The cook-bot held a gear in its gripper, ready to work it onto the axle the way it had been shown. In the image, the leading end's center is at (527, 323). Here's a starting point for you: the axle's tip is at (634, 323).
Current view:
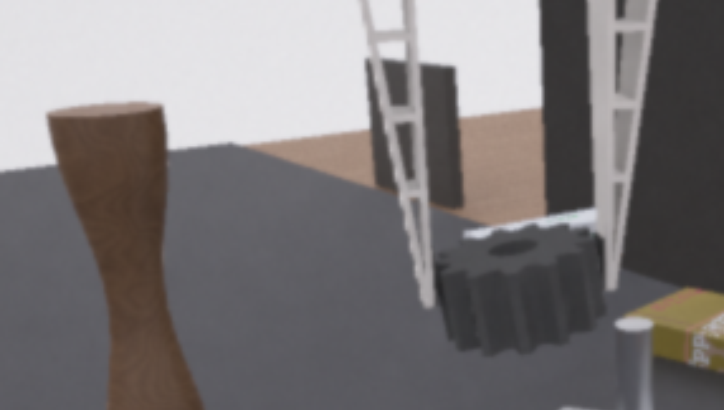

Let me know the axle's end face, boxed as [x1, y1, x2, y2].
[615, 317, 653, 330]
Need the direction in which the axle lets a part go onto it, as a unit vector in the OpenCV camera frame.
[0.03, 0.95, 0.32]
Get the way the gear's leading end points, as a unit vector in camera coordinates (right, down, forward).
[0.16, 0.92, 0.35]
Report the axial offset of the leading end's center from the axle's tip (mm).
5 mm
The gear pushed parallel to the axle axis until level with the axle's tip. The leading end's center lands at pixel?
(527, 340)
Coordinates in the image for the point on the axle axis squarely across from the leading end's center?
(633, 307)
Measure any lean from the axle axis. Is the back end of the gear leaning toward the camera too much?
Yes
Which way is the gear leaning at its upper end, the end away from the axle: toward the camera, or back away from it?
Toward the camera
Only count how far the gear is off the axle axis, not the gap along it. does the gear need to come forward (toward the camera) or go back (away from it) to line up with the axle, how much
back, 12 mm
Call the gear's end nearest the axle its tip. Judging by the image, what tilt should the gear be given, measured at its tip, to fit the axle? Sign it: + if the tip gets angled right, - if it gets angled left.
-8°
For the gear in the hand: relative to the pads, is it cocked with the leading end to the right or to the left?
right
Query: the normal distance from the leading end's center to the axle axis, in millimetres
31 mm
